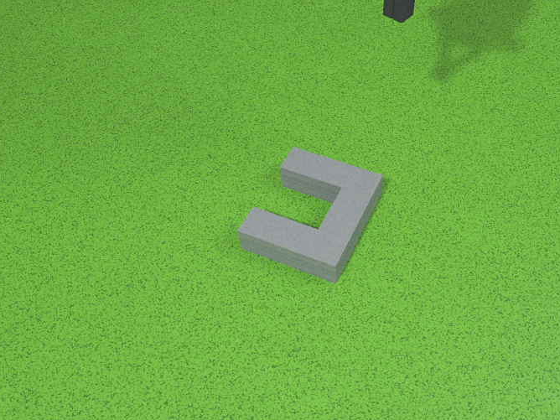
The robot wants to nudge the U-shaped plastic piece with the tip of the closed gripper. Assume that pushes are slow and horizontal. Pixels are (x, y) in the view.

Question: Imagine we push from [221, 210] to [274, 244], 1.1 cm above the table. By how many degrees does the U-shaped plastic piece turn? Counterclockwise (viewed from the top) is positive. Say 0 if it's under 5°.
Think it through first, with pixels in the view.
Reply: In the view, it goes mostly right.
The center of mass is at [320, 213].
The push's line passes below the center of mass.
Pushing right, below the center of mass, turns it counterclockwise.
Answer: 23
